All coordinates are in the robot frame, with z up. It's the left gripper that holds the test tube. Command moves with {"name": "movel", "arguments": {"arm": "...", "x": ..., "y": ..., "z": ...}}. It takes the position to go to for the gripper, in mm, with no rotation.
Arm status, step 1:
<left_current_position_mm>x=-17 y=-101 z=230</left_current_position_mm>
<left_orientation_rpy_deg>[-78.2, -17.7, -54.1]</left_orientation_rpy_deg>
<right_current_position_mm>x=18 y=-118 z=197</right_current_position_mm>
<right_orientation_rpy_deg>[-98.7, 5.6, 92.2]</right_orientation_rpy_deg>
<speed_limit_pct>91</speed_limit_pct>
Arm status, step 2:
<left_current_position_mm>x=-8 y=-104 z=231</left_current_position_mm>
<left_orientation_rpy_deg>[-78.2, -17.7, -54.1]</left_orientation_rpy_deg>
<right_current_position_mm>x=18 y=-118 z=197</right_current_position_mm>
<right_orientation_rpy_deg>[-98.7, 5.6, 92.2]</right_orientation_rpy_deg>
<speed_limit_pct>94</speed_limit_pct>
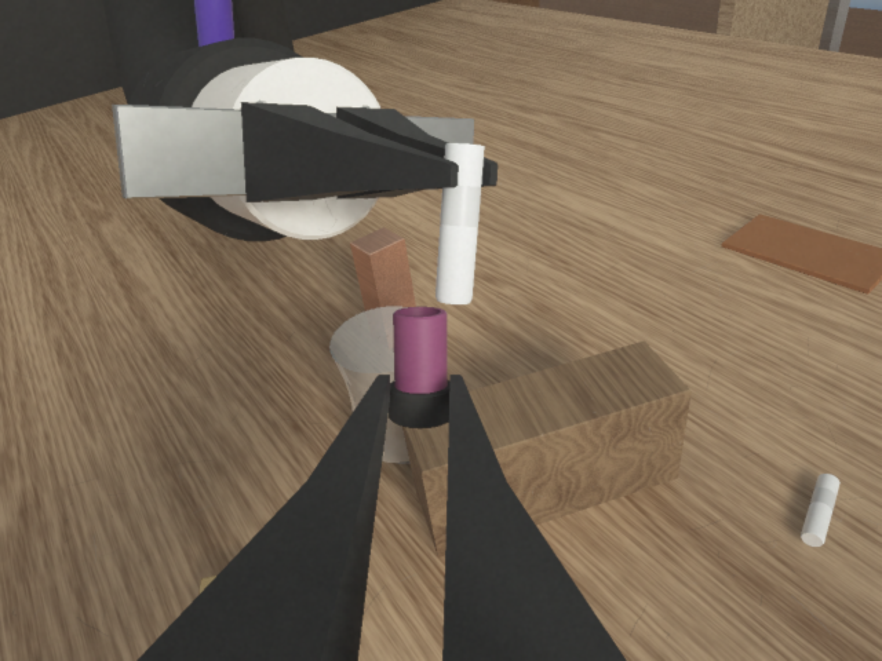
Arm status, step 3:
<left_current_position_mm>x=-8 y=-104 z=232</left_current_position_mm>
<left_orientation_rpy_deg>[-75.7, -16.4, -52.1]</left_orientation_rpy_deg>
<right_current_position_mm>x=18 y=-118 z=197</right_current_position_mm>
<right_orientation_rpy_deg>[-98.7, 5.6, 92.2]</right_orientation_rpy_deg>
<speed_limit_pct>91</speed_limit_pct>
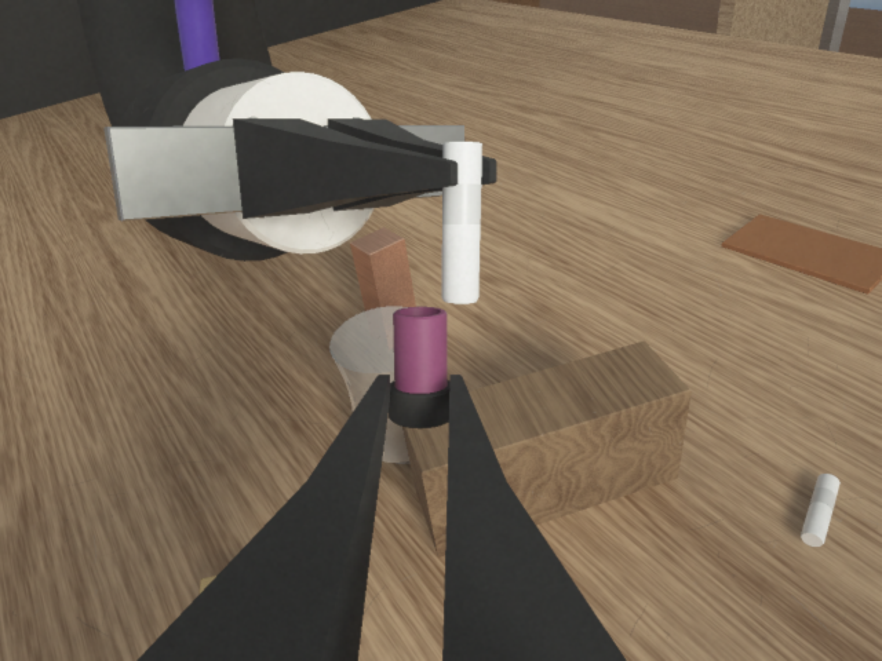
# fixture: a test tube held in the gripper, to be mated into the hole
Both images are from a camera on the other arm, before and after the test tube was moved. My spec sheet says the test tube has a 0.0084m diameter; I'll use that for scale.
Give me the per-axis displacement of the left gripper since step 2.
x=0 y=0 z=1
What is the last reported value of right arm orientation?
[-98.7, 5.6, 92.2]
